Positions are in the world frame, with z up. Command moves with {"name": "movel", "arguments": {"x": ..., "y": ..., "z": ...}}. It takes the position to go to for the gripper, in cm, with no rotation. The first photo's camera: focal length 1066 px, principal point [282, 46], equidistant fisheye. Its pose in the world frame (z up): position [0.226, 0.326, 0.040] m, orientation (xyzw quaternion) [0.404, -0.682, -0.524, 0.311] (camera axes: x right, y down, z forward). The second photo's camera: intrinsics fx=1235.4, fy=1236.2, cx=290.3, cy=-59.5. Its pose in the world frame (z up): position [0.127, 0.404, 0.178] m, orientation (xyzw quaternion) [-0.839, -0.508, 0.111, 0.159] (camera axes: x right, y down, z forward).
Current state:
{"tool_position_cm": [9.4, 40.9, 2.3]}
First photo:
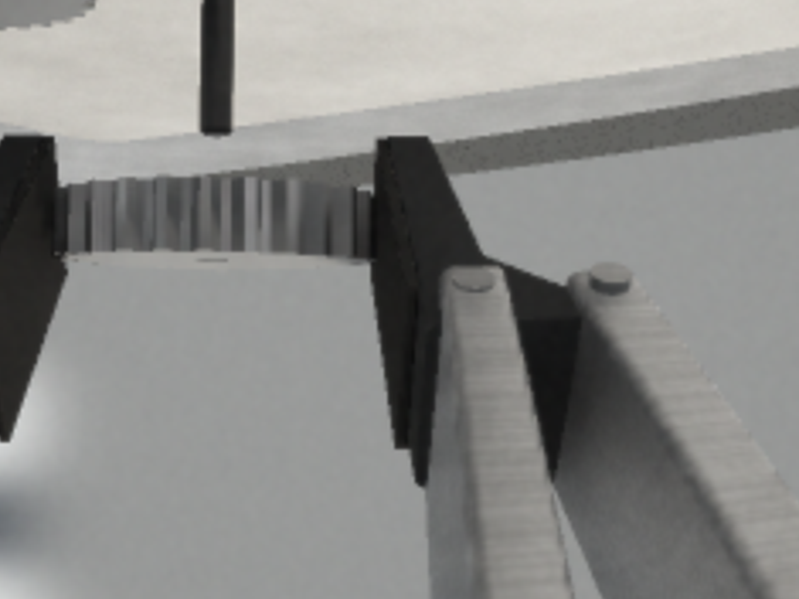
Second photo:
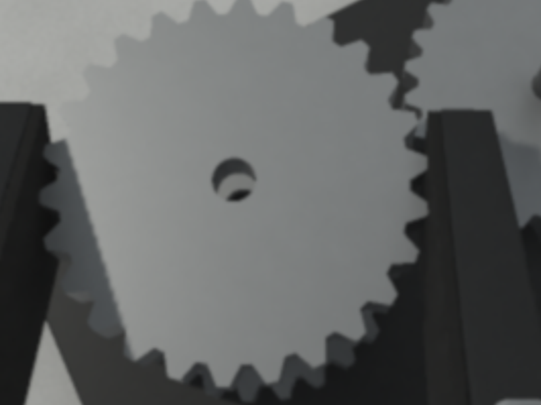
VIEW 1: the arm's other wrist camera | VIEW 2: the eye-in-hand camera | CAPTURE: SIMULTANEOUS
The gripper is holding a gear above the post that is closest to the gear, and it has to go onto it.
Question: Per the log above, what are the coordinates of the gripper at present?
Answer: [9.4, 40.9, 2.3]
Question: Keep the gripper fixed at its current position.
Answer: {"name": "movel", "arguments": {"x": 9.4, "y": 40.9, "z": 2.3}}
